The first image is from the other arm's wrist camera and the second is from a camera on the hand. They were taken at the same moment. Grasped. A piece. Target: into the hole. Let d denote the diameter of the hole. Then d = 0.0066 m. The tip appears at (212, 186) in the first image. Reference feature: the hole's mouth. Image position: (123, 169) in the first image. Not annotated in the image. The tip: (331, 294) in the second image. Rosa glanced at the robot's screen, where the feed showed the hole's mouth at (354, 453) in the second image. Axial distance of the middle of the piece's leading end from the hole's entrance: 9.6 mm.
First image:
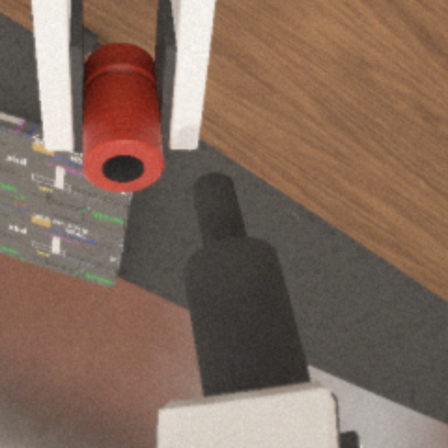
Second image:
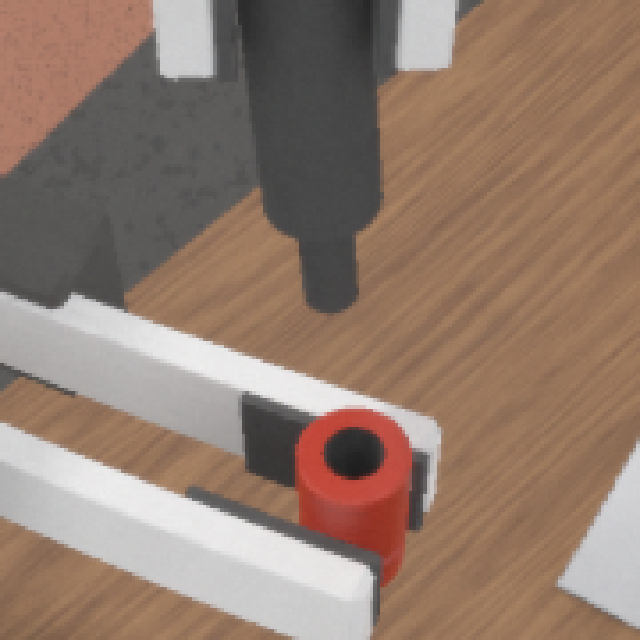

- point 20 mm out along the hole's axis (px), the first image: (126, 283)
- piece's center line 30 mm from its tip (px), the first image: (255, 381)
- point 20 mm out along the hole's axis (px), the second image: (355, 342)
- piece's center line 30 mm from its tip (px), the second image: (310, 71)
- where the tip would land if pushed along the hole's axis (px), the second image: (331, 347)
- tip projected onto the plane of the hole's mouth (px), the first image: (205, 134)
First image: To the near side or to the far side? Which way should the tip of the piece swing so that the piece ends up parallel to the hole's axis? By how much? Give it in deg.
near side, 4 degrees
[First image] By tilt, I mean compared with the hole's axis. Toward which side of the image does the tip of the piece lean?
Left
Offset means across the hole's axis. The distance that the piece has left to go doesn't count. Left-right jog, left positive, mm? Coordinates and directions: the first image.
12.5 mm
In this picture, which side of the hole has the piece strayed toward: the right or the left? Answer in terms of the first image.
It has strayed toward the right.
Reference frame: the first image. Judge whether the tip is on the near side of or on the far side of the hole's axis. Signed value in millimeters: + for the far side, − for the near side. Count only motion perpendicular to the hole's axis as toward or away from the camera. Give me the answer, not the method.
-6.2
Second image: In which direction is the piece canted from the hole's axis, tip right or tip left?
right
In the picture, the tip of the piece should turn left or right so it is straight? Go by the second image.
left
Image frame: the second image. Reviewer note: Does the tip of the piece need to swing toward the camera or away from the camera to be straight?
The tip needs to swing 5° away from the camera.
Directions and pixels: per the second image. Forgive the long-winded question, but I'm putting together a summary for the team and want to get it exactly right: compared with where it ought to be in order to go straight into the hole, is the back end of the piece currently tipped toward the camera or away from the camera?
Away
